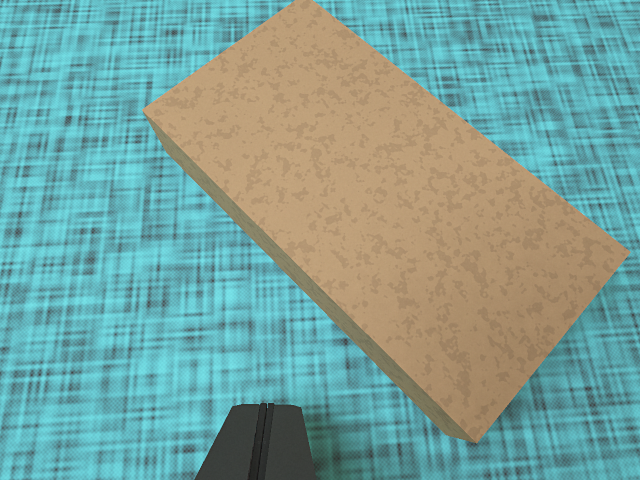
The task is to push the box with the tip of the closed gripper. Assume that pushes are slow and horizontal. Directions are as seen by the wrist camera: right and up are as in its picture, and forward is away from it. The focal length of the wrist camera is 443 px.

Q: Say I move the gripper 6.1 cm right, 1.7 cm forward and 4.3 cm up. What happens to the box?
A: It slides, and turns counterclockwise by about 35° (seen from above).
